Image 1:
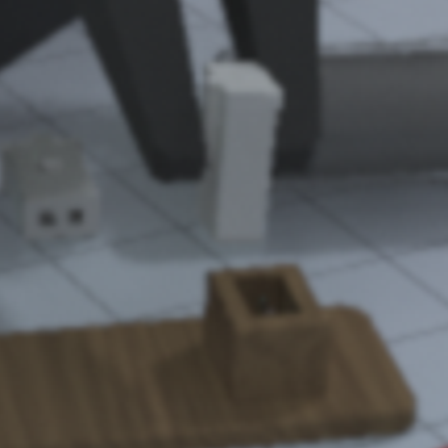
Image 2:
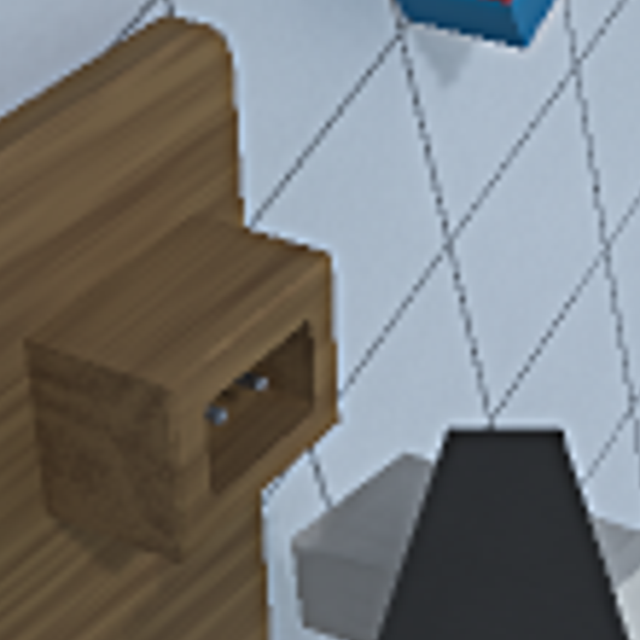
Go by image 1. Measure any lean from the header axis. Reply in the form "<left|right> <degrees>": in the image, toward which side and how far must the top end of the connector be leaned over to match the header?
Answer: left 3

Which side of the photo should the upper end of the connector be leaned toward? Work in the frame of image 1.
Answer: The left.

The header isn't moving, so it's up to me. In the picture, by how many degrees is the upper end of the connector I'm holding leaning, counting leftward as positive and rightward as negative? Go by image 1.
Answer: -3°

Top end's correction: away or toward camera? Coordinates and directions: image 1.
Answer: toward

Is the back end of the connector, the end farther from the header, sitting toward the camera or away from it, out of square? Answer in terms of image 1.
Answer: Away from it

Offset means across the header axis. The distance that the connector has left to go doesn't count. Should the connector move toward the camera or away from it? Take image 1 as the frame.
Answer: toward

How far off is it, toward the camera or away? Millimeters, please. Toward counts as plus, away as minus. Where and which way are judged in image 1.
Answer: -1.8 mm

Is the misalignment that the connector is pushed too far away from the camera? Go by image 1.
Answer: Yes

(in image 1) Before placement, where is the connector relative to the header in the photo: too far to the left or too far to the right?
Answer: It's too far to the left.
